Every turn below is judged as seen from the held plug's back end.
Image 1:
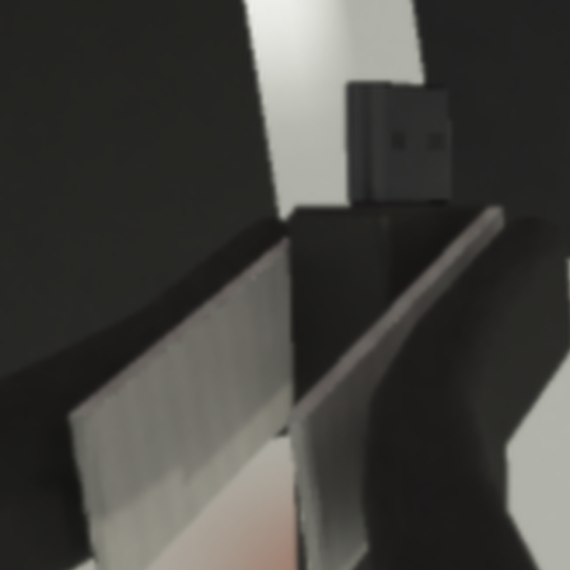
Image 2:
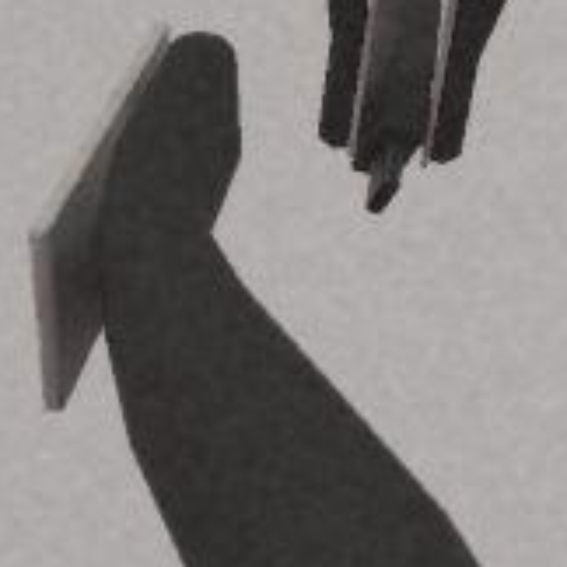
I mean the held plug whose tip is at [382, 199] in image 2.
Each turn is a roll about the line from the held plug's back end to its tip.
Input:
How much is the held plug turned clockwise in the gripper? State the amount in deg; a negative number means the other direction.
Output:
-15
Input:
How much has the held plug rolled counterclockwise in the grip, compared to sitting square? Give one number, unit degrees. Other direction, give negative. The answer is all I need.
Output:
15
